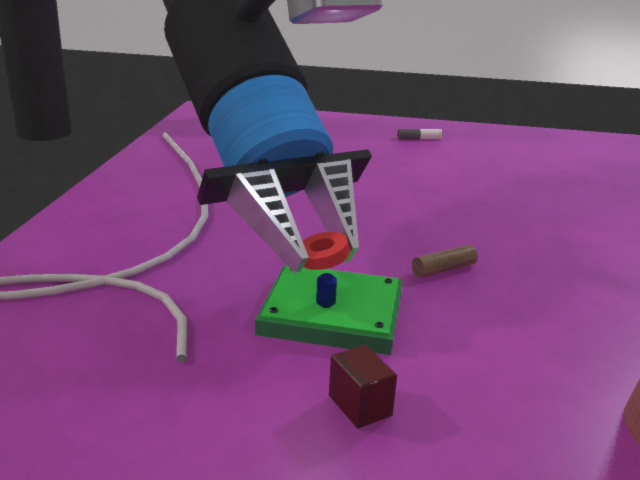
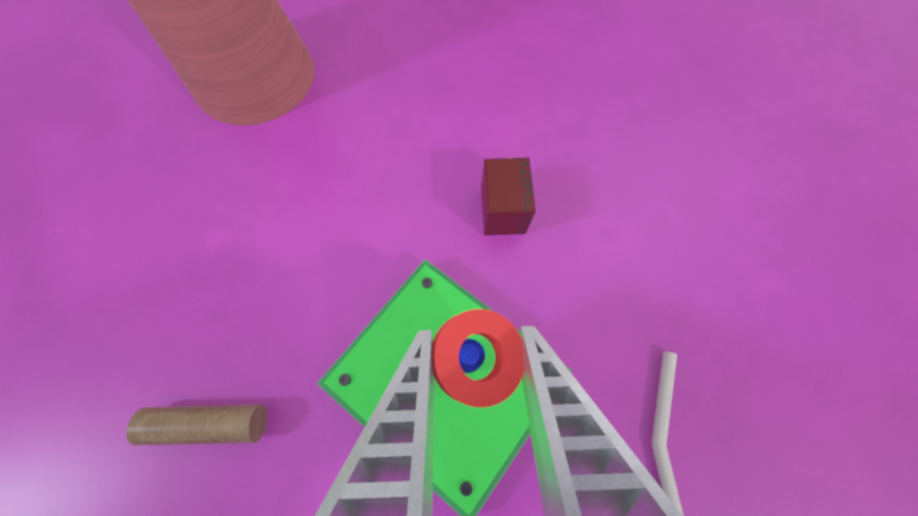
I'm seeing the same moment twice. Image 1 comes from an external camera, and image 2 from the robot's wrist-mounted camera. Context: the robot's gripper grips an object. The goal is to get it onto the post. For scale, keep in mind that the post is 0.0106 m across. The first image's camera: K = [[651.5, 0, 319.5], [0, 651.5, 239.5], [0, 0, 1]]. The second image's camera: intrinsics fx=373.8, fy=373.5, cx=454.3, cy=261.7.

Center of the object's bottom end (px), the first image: (324, 256)
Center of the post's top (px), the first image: (327, 275)
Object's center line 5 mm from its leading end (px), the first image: (322, 248)
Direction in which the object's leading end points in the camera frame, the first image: [0.22, 0.86, 0.47]
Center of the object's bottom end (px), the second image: (474, 356)
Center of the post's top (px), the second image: (469, 354)
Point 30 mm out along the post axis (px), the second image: (473, 343)
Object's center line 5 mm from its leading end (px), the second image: (479, 356)
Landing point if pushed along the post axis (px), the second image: (472, 359)
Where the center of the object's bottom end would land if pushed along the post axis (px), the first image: (323, 274)
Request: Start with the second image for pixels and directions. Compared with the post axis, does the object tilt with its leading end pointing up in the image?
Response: Yes
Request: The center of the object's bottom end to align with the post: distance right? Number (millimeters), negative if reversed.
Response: -1.0
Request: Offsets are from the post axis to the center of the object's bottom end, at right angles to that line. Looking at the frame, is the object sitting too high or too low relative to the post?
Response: Too low
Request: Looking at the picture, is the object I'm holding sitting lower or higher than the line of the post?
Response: lower
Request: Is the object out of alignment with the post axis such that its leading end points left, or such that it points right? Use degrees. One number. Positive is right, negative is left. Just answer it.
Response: -14
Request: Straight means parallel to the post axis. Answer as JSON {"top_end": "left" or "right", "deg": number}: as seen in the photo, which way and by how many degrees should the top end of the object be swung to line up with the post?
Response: {"top_end": "left", "deg": 14}
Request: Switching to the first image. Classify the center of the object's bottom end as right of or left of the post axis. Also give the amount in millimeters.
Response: 1.7 mm left
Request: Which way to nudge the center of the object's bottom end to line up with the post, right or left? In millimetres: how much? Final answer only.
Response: 1.7 mm right
